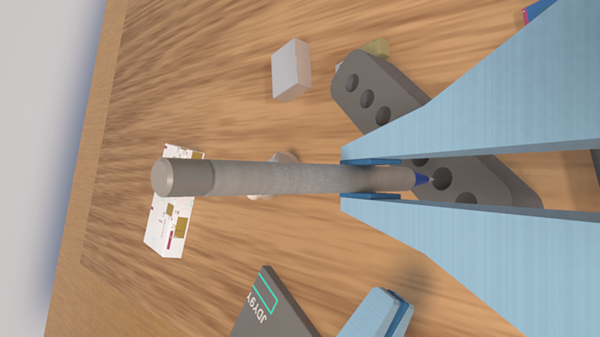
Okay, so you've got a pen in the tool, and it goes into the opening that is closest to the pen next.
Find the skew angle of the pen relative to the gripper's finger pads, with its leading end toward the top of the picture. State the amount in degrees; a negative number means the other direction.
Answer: 0
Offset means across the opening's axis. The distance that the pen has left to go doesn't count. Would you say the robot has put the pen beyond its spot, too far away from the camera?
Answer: No
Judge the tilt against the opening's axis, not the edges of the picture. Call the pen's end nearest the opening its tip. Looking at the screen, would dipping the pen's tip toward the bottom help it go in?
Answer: Yes
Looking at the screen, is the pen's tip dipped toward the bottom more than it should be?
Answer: No
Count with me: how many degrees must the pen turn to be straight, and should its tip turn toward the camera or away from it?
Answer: 9 degrees, toward the camera.
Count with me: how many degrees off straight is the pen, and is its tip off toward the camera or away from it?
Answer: 9 degrees, away from the camera.
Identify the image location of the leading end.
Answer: (433, 179)
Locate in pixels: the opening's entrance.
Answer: (441, 178)
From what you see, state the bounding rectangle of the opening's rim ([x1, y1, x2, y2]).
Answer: [431, 167, 452, 190]
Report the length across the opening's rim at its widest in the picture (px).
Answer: 24 px
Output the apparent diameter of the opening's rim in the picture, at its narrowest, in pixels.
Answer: 20 px
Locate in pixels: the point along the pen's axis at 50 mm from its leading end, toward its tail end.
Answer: (368, 178)
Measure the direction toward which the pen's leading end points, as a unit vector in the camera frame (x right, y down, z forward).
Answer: [0.70, 0.02, 0.72]
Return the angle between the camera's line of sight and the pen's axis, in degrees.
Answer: 29°
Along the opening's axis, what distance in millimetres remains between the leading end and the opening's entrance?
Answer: 9 mm
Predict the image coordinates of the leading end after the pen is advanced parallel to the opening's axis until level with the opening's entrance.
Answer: (444, 182)
